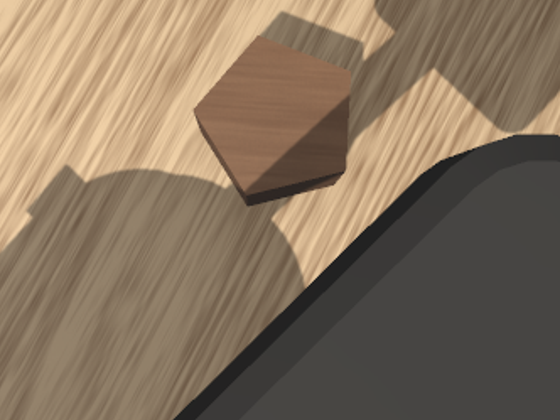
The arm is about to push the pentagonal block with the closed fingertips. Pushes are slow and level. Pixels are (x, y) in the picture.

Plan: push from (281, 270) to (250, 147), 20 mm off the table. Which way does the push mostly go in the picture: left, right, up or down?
up

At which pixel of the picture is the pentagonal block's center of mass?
(277, 127)

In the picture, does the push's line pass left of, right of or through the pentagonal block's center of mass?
Left of it

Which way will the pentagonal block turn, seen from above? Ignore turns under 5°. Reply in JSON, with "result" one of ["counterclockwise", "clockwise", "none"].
{"result": "clockwise"}
